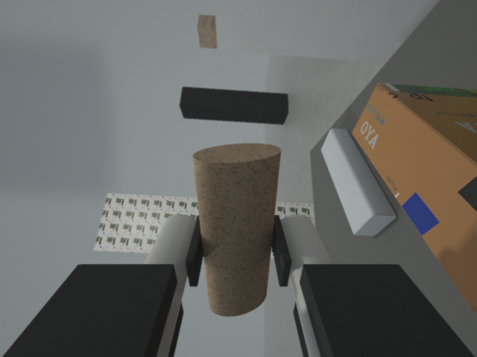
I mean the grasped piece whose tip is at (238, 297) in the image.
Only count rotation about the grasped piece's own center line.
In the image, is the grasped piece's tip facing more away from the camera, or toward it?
away
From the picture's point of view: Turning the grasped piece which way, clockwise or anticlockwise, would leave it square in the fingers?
clockwise
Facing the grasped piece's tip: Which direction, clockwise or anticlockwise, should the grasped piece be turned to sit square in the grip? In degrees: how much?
17 degrees anticlockwise
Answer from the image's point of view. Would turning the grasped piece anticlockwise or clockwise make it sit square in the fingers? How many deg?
17 degrees clockwise
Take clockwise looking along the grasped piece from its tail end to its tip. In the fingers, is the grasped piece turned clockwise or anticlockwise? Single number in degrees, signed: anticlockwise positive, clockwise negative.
+17
